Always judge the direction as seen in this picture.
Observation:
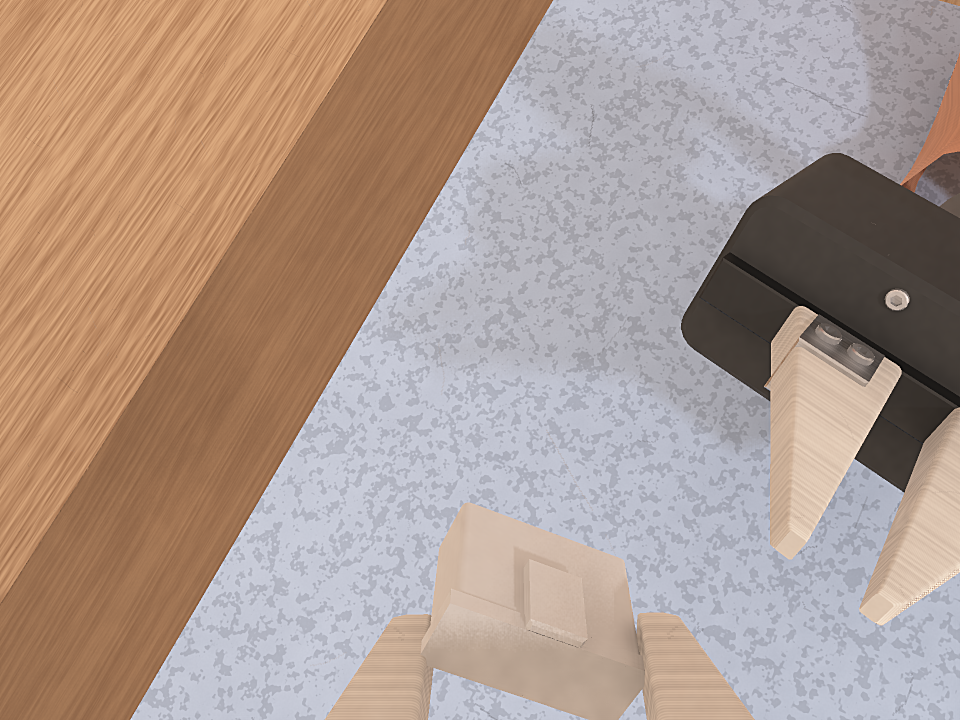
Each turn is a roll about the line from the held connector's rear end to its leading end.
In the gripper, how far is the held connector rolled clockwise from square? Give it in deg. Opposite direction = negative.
+26
